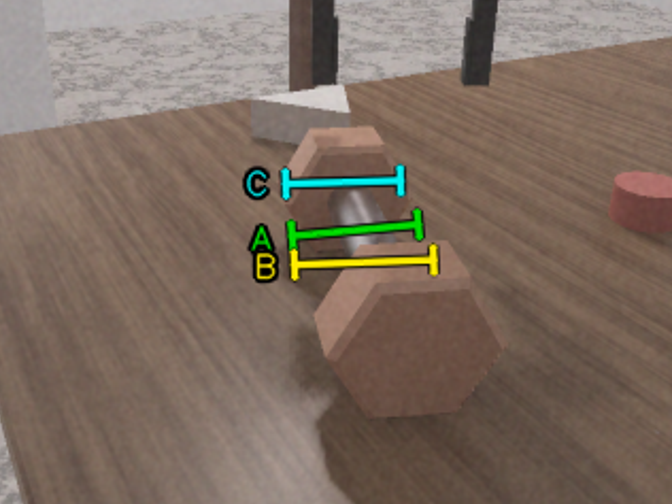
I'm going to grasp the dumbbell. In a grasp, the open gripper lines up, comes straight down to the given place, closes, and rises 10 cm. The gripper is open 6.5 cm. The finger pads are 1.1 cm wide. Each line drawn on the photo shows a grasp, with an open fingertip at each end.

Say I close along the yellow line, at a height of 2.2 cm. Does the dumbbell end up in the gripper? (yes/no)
yes
